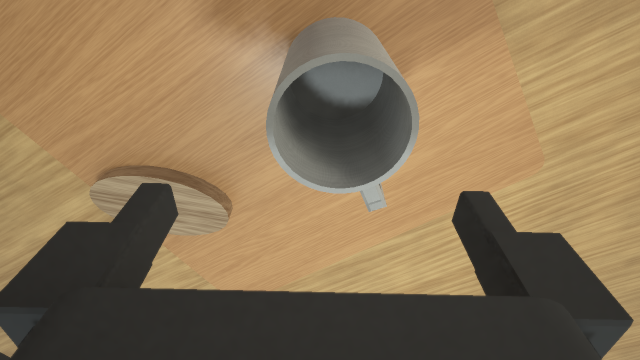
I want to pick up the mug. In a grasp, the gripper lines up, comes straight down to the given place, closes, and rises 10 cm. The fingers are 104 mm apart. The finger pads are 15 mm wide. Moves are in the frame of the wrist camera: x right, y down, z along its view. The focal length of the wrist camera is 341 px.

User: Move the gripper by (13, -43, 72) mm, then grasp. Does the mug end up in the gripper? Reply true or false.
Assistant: true

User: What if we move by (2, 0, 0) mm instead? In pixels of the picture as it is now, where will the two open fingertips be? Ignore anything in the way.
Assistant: (181, 200) and (462, 207)

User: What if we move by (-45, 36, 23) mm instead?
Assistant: (94, 279) and (332, 284)

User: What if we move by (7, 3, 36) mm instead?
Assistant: (222, 201) and (440, 206)
